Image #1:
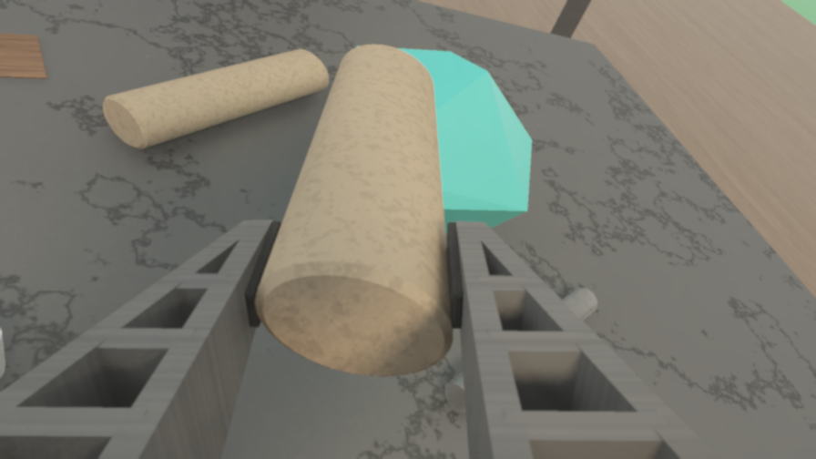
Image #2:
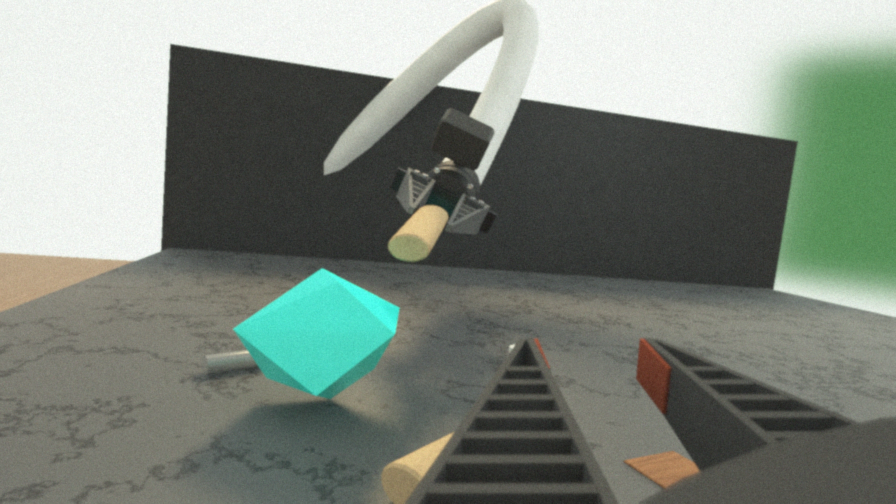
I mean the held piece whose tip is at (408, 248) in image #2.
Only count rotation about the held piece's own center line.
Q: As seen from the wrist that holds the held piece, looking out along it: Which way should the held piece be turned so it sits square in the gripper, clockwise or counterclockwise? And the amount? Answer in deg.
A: Counterclockwise, 20°
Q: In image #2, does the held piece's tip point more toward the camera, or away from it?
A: Toward
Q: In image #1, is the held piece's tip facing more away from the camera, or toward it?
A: Away
